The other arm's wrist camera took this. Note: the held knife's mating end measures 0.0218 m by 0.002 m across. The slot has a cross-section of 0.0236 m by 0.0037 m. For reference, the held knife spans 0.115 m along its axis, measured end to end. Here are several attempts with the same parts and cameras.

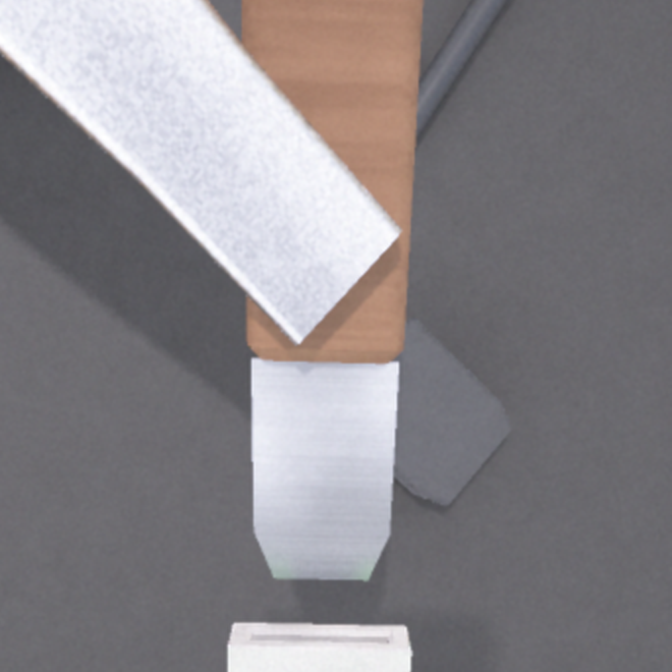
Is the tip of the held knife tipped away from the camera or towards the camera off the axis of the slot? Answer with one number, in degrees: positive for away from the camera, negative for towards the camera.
0.0

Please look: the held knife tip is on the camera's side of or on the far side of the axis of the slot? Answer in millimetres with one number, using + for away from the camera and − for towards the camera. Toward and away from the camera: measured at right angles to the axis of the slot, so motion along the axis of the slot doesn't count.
0.0

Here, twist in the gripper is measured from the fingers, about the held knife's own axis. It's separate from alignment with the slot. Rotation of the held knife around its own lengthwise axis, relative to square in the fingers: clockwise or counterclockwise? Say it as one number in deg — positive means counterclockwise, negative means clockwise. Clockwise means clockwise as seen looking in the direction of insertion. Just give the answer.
0.0
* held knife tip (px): (321,578)
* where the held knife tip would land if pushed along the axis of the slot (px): (319,635)

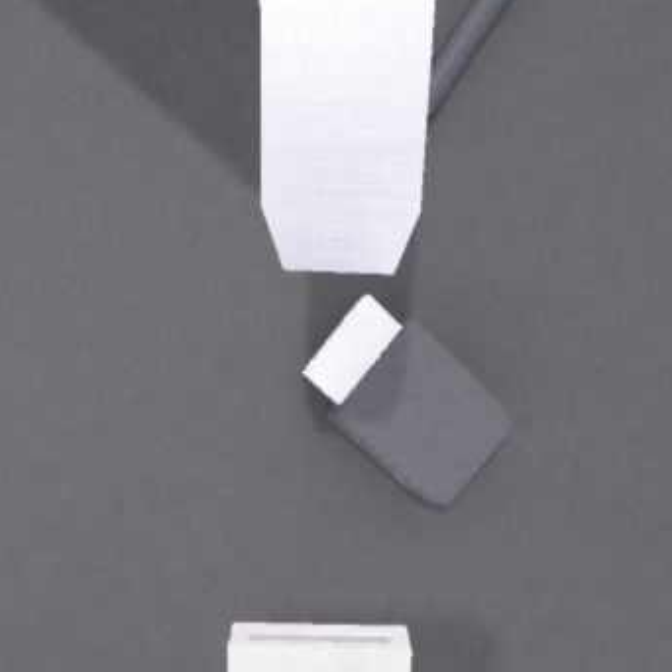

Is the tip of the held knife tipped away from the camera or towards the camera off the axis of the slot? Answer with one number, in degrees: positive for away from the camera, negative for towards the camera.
0.0

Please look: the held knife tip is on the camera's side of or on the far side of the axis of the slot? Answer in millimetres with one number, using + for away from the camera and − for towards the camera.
-1.0
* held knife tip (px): (338,271)
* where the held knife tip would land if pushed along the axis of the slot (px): (329,638)
